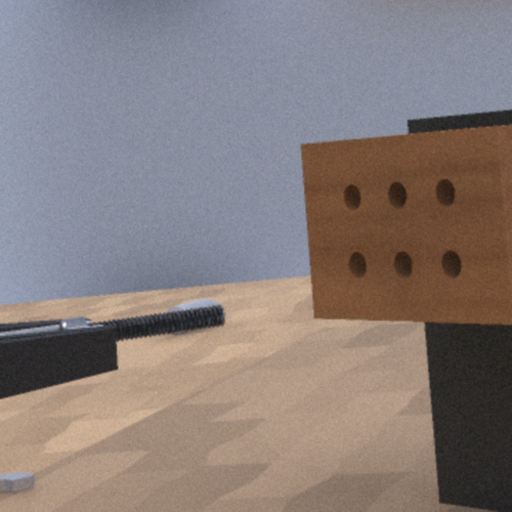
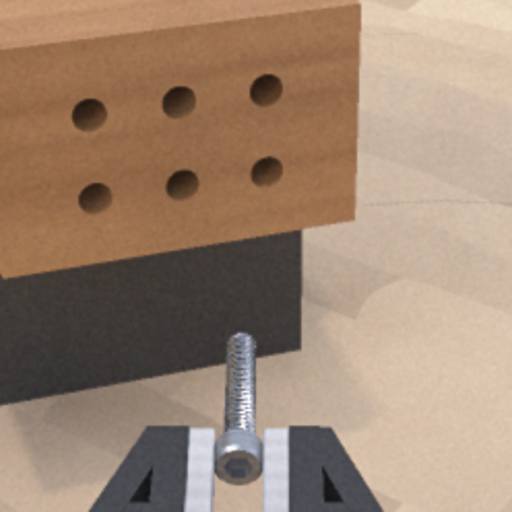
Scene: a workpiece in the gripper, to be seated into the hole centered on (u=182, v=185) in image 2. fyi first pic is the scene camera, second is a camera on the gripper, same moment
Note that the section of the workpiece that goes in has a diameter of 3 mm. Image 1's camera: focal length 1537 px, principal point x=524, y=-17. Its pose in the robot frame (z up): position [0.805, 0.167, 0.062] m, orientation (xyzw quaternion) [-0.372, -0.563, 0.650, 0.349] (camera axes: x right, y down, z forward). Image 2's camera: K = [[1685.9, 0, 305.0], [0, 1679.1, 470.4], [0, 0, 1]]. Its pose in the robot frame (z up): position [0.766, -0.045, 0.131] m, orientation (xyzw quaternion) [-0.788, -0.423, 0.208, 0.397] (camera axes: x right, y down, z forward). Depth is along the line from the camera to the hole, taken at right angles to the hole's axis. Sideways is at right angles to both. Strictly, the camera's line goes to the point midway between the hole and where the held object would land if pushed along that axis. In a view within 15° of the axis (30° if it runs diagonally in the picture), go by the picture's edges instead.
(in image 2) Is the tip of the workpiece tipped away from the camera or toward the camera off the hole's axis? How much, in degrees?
9 deg away
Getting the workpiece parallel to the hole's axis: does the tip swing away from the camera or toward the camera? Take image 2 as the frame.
Toward
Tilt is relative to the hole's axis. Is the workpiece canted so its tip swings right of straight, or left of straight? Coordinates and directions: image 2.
Right
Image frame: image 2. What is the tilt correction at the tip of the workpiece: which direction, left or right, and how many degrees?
Left, 17°
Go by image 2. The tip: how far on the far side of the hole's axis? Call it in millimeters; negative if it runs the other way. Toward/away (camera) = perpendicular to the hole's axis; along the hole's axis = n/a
+1.2
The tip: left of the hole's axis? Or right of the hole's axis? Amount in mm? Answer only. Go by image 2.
3.7 mm left
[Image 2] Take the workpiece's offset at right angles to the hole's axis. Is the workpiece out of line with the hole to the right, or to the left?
left
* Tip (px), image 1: x=222, y=315
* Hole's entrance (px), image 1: x=403, y=264
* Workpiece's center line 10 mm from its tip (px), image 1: x=147, y=326
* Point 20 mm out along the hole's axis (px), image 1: x=295, y=283
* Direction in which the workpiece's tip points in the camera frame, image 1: [0.88, -0.04, 0.48]
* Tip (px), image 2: x=241, y=345
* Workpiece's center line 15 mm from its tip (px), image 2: x=239, y=430
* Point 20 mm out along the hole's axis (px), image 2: x=236, y=268
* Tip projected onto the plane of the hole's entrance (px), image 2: x=159, y=210
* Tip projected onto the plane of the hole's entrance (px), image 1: x=391, y=283
